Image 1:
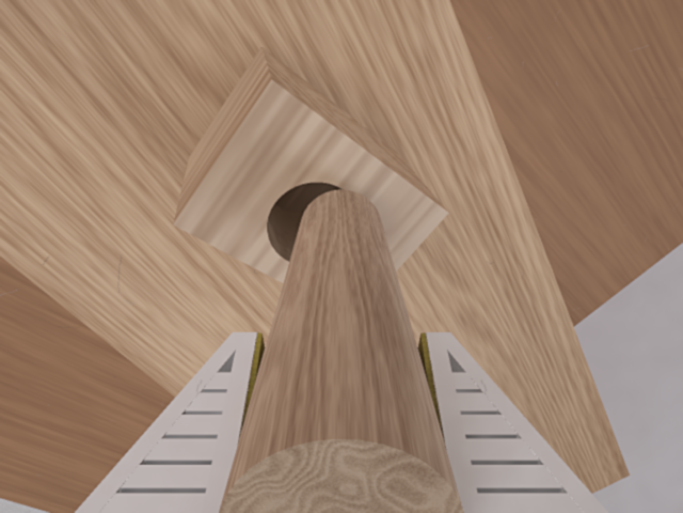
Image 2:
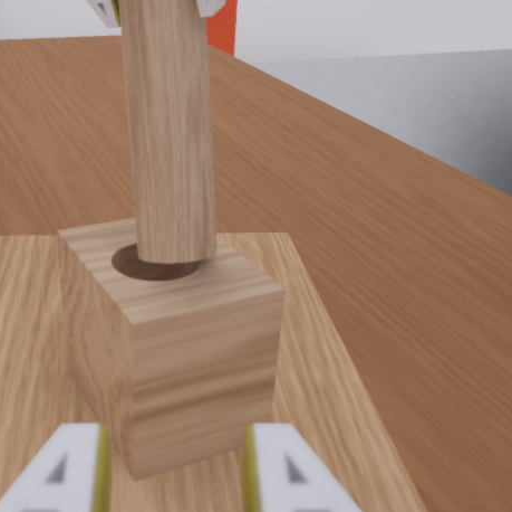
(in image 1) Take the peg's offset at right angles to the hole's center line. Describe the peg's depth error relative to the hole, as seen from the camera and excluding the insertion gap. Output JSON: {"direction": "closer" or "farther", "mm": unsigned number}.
{"direction": "farther", "mm": 2.7}
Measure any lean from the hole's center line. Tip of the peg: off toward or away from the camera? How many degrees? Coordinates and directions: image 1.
Away, 14°
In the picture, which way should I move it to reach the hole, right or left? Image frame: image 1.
left
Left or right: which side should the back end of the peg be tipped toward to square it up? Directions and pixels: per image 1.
Right
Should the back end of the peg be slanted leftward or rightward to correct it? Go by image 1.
It should be slanted rightward.
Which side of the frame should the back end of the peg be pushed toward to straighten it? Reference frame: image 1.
Right
